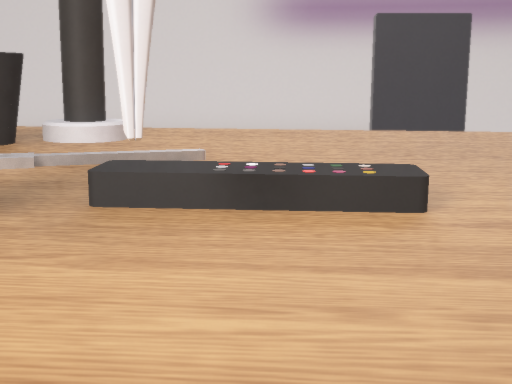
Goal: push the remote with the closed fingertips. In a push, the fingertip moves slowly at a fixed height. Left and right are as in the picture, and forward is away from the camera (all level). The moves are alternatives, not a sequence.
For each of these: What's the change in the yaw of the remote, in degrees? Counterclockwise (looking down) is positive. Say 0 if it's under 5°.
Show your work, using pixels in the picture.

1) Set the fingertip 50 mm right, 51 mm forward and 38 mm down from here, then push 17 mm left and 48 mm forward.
Center of mass: [257, 184]
Path: [255, 204] to [226, 187]
Looking along the push, its line passes 14 mm left of the center of mass.
Pushing on the left turns it clockwise.
Answer: -23

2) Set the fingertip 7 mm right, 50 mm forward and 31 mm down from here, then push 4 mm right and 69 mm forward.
Center of mass: [257, 184]
Path: [168, 191] to [191, 170]
Looking along the push, its line passes 42 mm left of the center of mass.
Pushing on the left turns it clockwise.
Answer: -32
